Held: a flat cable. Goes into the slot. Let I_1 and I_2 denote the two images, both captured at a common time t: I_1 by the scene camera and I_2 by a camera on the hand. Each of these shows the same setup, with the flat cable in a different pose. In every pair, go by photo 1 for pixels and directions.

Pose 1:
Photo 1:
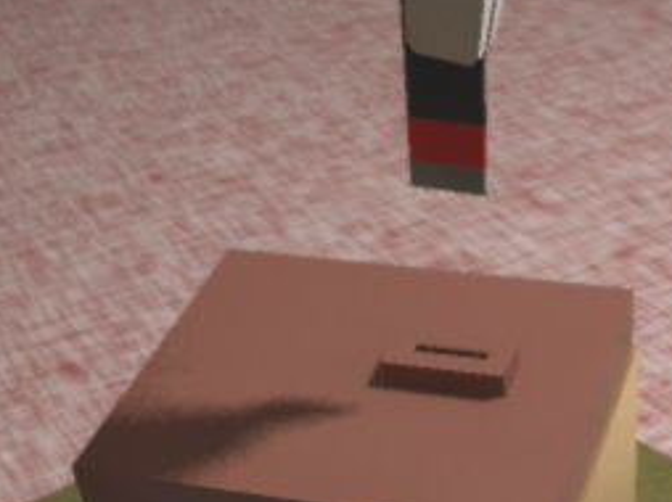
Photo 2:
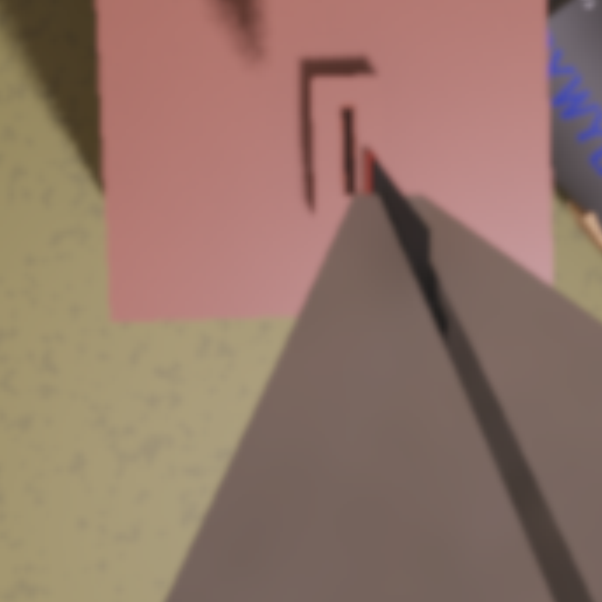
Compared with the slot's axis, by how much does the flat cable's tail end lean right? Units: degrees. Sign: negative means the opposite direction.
3
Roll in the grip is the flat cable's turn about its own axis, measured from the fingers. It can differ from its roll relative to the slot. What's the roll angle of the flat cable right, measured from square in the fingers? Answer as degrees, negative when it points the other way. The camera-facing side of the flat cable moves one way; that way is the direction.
0
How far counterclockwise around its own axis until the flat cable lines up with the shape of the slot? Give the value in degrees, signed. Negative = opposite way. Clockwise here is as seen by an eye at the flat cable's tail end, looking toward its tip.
2
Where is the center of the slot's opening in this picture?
(450, 350)

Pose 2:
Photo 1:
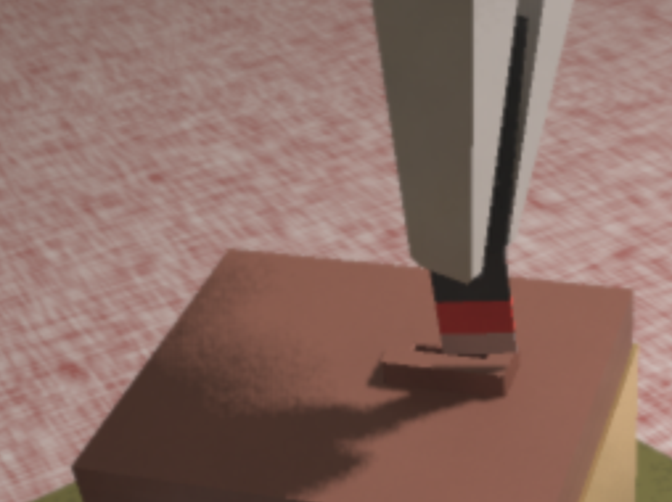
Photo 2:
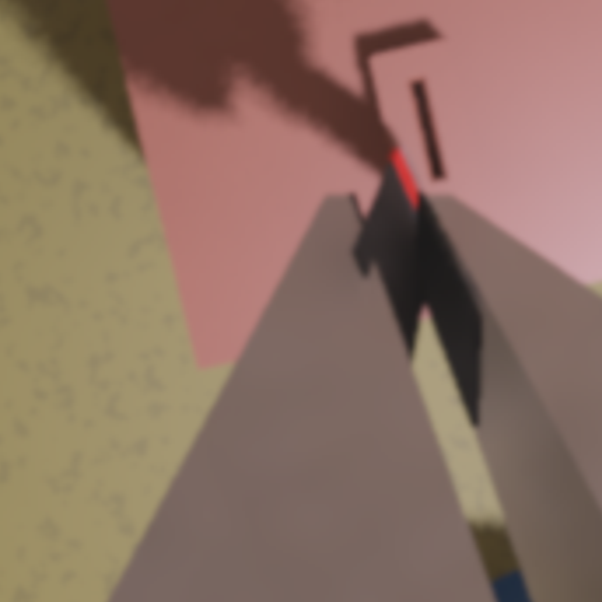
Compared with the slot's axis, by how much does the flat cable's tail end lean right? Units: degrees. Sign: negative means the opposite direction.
-3
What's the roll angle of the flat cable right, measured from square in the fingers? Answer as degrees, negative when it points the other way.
24
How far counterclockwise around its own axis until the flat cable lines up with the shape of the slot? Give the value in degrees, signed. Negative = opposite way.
-11
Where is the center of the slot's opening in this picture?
(450, 350)

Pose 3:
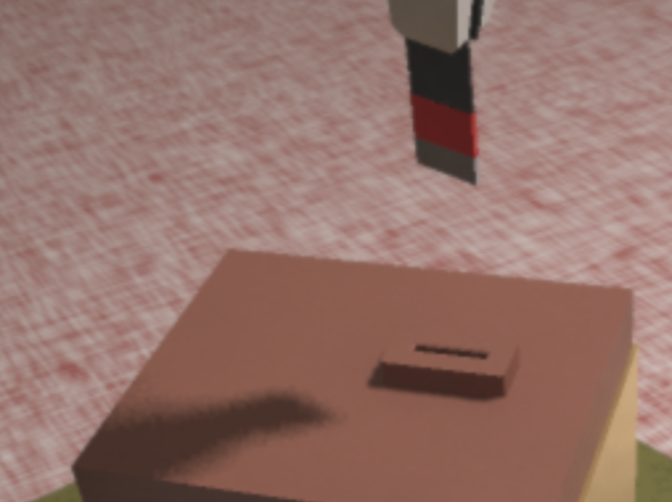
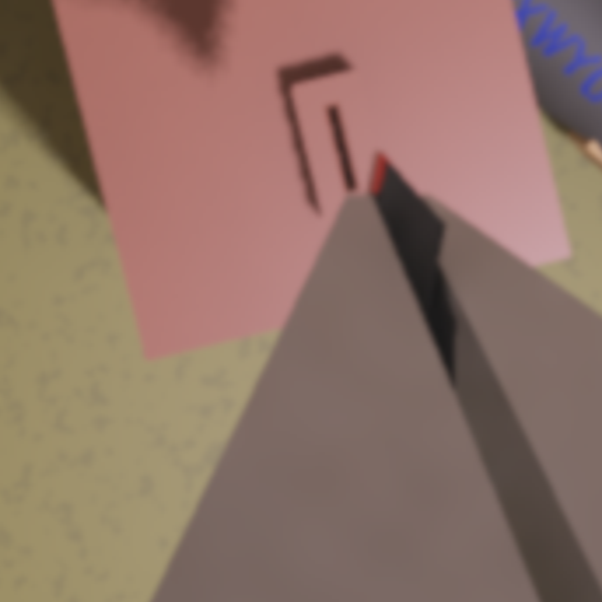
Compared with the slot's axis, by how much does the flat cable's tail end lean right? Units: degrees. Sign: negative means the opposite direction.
0
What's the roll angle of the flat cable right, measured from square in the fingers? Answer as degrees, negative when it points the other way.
-11
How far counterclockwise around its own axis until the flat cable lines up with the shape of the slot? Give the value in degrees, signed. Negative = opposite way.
25
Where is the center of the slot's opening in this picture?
(450, 350)

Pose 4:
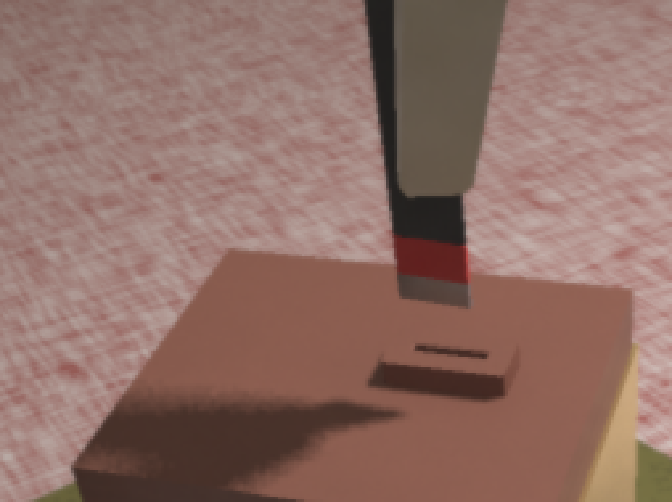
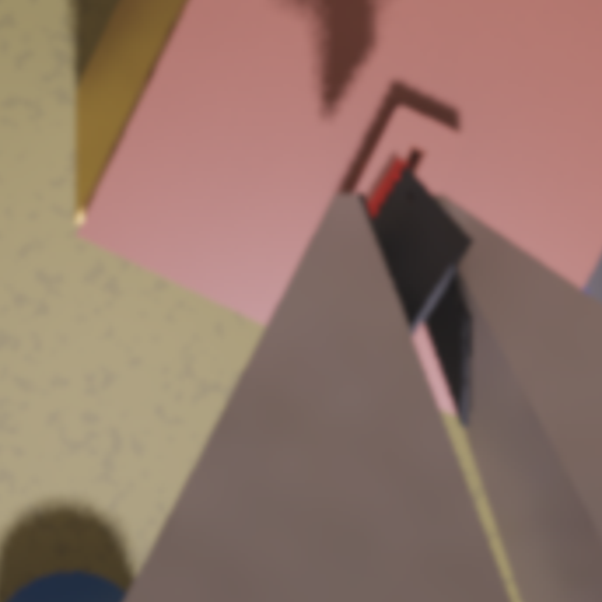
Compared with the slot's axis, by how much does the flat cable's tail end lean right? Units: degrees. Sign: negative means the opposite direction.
0
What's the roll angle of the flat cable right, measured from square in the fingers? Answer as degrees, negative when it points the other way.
-32
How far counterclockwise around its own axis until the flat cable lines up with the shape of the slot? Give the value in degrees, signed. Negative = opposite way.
5
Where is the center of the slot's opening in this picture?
(450, 350)
